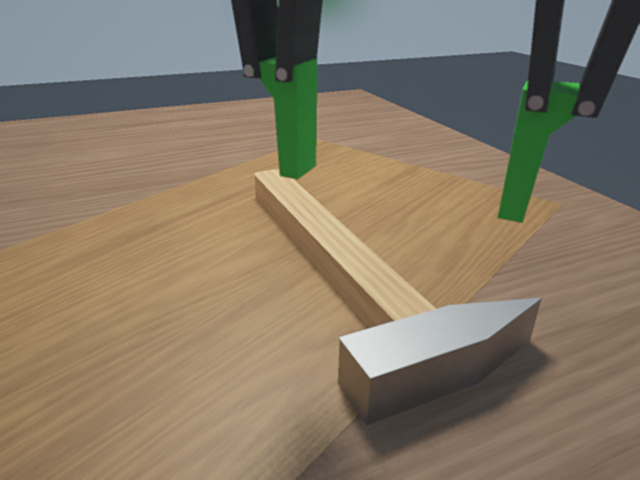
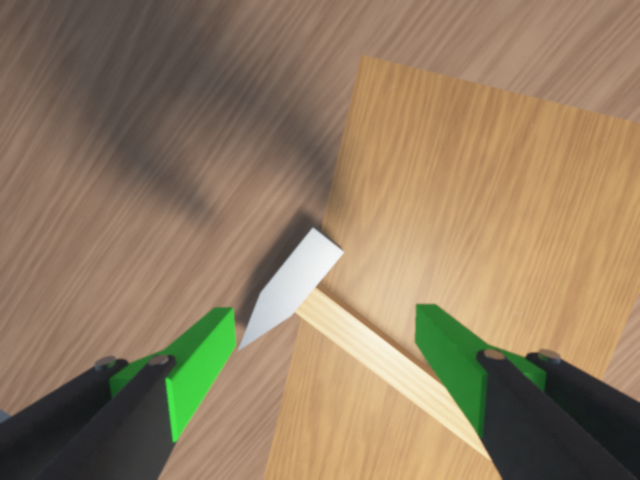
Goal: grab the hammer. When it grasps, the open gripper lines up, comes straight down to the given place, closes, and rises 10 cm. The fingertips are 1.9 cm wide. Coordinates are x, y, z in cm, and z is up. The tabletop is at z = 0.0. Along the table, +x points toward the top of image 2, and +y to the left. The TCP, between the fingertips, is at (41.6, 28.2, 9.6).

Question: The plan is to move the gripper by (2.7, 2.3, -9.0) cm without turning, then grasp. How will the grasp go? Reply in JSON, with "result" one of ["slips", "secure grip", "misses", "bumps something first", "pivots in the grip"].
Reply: {"result": "pivots in the grip"}
